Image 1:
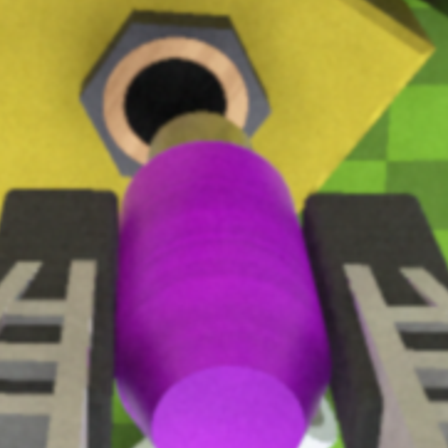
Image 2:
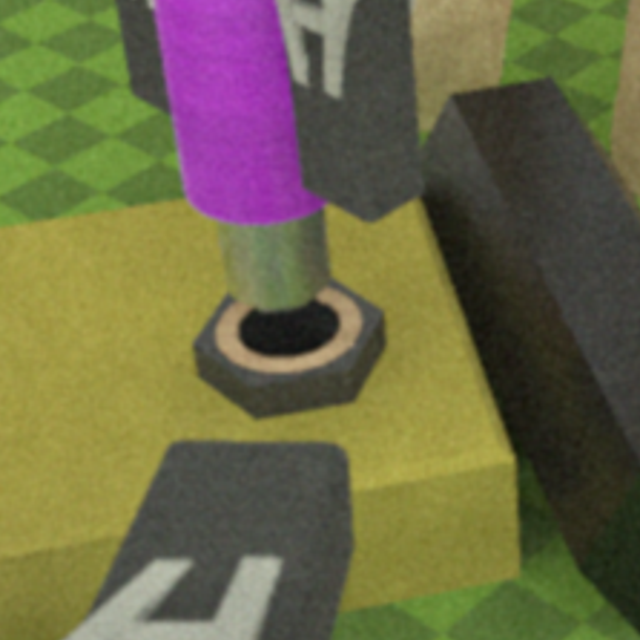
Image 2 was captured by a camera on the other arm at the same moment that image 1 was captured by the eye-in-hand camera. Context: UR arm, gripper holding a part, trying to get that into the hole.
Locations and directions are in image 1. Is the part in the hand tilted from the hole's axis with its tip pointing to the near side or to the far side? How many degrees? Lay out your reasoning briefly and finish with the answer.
Tip at (200, 154)
30 mm back along its center line: (216, 315)
If it were straight, that would be at (214, 315)
The difference has a component of 0.0 px to the far side
At about 10.32 px/mm, that's 0.0 / 10.32 = 0.0 mm
Its tail end leans asin(0.0 / 30) = 0° that way
Answer: 0 degrees
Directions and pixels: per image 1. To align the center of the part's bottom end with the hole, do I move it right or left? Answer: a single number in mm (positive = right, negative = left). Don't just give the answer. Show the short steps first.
Tip at (200, 154), hole at (175, 105)
Gap along the axis ≈ 7.6 mm
Pushed straight in, it lands at (197, 125)
Its miss has a component of 20.9 px right
Scale that way ≈ 9.04 px/mm
Offset = 20.9 / 9.04 = 2.3 mm
Answer: -2.3
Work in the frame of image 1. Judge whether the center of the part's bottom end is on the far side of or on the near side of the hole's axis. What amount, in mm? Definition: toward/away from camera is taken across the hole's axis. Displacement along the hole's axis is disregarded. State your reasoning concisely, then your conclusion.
Image 1: tip at (200, 154), hole at (175, 105)
Image 2: tip at (280, 289), hole at (288, 326)
Let g be the gap along the axis, d the offset away from image 1's camera, and s the offset to the right in image 1
s ≈ 2.3 mm
In image 1 it looks 5.3 mm out along the axis: 0.4 g + 0.92 d - 0.02 s = 5.3
In image 2 it looks 4.0 mm out along the axis: 0.8 g - 0.4 d - 0.45 s = 4.0
Solving: g = 7.6 mm, d = 2.5 mm
Answer: 2.5 mm to the far side
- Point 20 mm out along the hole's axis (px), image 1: (179, 189)
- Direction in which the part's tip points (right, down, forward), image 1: [0.03, -0.40, 0.91]
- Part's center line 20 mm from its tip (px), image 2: (259, 128)
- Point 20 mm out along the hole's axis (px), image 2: (268, 173)
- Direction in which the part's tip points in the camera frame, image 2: [0.01, 0.79, 0.61]
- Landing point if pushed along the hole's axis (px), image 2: (288, 346)
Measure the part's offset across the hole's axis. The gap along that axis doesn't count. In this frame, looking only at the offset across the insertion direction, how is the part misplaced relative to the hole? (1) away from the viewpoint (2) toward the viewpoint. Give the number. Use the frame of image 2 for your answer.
2
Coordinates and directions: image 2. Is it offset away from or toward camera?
Toward
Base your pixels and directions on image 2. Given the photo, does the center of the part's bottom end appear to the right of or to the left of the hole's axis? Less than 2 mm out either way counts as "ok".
ok
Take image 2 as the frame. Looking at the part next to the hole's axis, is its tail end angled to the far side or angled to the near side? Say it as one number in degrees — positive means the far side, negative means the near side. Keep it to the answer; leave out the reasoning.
0
